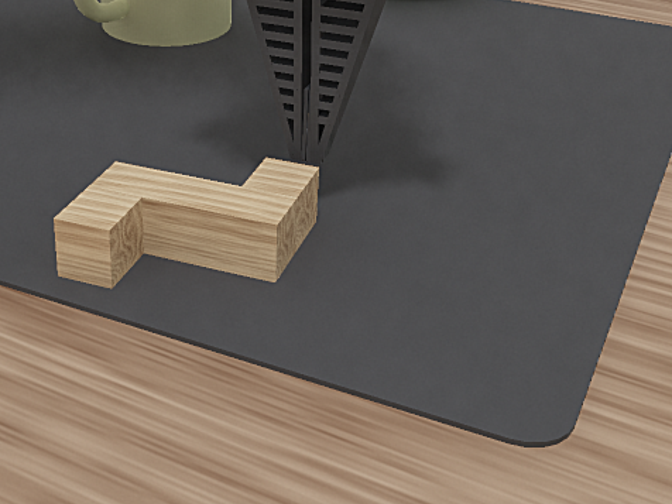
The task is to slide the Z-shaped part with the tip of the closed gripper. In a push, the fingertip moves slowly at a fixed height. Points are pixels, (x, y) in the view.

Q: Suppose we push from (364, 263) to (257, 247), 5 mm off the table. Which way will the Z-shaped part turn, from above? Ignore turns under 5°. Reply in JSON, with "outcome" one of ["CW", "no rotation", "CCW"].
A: {"outcome": "no rotation"}

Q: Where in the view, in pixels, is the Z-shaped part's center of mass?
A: (192, 220)

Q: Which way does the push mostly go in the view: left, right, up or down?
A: left
